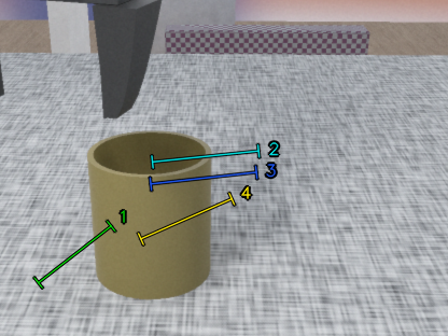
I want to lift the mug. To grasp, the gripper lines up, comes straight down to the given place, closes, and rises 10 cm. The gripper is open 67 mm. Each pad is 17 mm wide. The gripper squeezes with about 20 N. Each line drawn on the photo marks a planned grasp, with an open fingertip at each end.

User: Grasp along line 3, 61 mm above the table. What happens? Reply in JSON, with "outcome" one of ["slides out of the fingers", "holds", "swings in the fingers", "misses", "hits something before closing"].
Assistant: {"outcome": "holds"}
